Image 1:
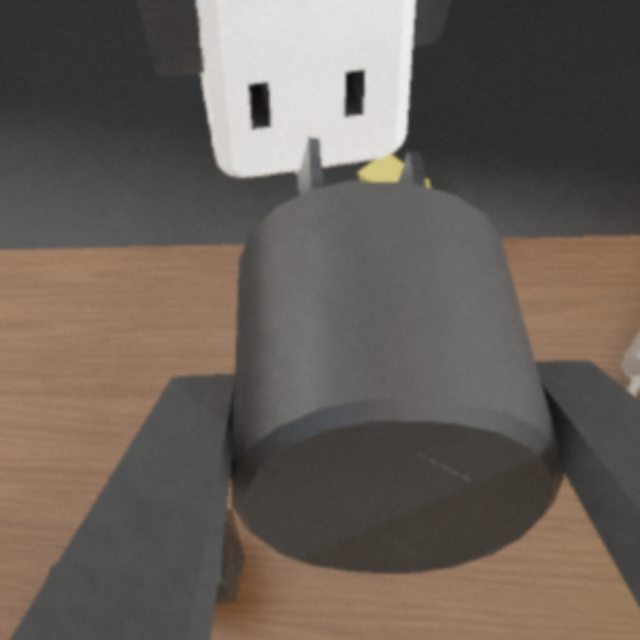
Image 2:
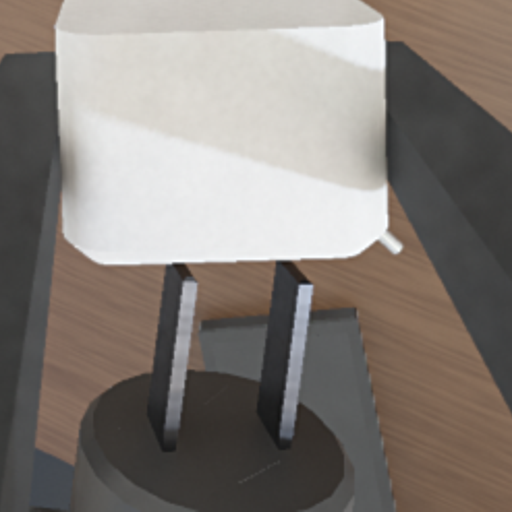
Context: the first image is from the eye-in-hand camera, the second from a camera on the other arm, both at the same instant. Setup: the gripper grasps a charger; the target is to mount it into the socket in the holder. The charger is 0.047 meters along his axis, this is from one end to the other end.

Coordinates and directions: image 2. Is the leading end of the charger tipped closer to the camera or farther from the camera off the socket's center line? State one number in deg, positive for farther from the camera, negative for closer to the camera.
+2
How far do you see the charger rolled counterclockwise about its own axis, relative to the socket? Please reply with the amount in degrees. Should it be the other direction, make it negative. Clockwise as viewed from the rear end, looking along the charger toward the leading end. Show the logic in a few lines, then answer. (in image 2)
Across its leading end, its midline runs from (175, 264) to (301, 267)
Matched to the socket, that would run from (172, 258) to (305, 274)
So it's rolled about 13° clockwise
=> -13
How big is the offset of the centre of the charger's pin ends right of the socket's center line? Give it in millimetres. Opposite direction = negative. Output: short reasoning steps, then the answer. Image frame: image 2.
Leading end at (239, 266), socket at (197, 174)
Gap along the axis ≈ 11.0 mm
Pushed straight in, it lands at (236, 165)
Its miss has a component of 39.5 px right
Scale that way ≈ 9.64 px/mm
Offset = 39.5 / 9.64 = 4.1 mm
=> +4.1
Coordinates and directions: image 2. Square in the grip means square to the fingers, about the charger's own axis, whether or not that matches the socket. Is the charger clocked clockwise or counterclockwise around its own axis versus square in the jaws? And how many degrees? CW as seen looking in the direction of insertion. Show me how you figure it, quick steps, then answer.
Across its leading end, its midline runs from (175, 264) to (301, 267)
Square in the fingers, that would run from (172, 258) to (305, 274)
So it's rolled about 13° clockwise
=> Clockwise, 13°
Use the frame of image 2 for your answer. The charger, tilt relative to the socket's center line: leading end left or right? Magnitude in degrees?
Right, 9°
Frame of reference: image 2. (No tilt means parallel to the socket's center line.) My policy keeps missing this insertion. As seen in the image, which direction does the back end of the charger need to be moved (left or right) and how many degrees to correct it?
Right, 9 degrees
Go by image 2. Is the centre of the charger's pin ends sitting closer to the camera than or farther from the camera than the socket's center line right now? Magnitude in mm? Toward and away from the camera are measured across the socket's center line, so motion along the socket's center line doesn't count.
Farther, 2.7 mm
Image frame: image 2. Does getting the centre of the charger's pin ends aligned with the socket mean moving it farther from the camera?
No
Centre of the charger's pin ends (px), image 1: (358, 162)
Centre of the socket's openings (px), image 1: (307, 99)
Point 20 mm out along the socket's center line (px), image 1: (340, 201)
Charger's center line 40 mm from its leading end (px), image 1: (390, 435)
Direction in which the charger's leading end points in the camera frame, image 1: [-0.03, -0.65, 0.76]
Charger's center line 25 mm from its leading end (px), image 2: (209, 494)
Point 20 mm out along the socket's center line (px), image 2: (202, 361)
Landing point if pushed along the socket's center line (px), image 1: (339, 109)
